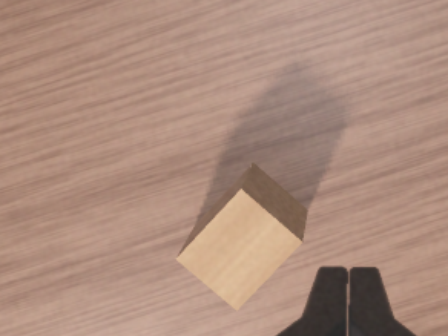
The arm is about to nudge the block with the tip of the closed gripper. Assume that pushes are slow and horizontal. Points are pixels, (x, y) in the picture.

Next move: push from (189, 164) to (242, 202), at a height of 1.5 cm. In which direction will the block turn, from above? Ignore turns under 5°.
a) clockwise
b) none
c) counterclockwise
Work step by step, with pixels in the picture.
In the picture, it goes mostly right.
The center of mass is at (245, 233).
The push's line passes above the center of mass.
Pushing right, above the center of mass, turns it clockwise.
Answer: a
